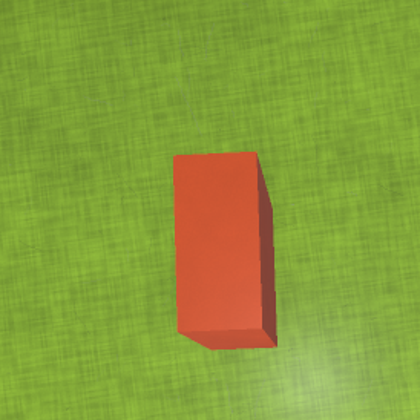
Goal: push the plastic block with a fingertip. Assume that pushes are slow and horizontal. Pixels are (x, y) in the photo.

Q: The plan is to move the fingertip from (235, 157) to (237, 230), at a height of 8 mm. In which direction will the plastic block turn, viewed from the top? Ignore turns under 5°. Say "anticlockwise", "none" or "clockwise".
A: none
